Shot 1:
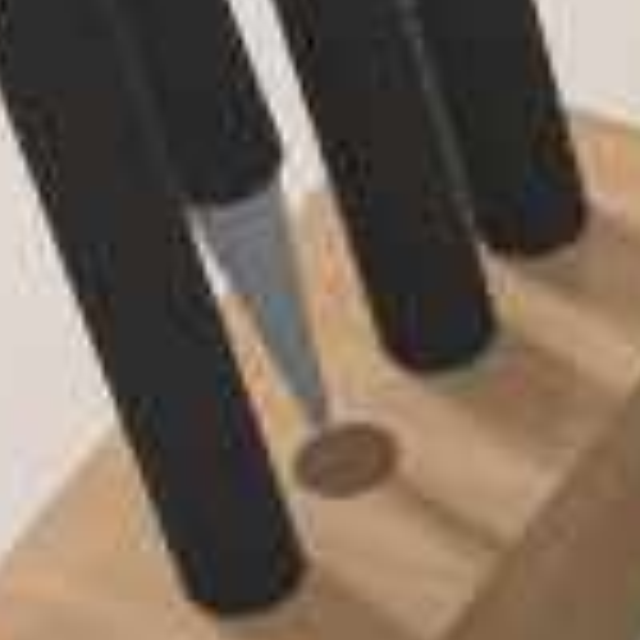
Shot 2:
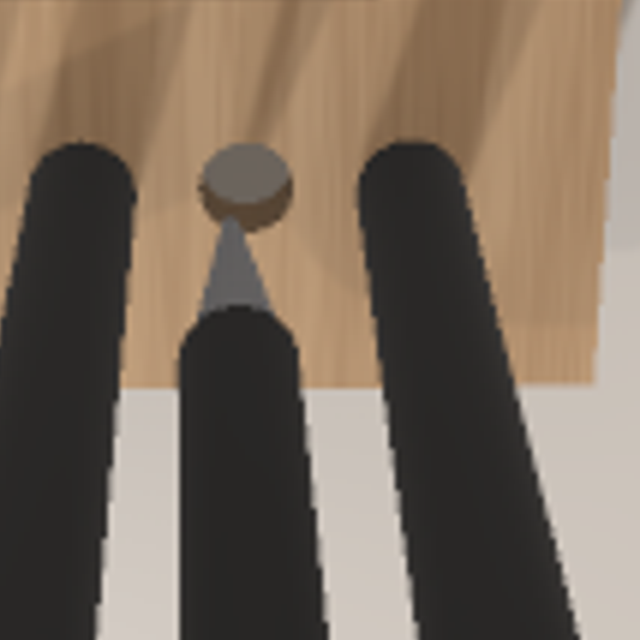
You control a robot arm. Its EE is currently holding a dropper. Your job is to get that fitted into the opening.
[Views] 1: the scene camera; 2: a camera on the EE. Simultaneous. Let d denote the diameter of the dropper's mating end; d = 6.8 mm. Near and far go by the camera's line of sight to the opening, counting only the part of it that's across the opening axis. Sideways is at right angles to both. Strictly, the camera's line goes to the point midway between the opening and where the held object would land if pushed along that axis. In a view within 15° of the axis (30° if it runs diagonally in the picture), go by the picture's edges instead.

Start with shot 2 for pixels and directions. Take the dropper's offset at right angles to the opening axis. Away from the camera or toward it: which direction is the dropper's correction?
Toward the camera.

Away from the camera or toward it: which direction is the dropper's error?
Away from the camera.

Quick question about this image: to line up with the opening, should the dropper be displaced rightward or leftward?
It should be displaced rightward.

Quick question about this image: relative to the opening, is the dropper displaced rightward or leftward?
It's displaced leftward.

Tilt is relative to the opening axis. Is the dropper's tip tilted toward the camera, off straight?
Yes.

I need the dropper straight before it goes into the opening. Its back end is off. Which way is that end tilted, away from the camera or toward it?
Away from the camera.

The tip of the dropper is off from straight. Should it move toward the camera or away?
away
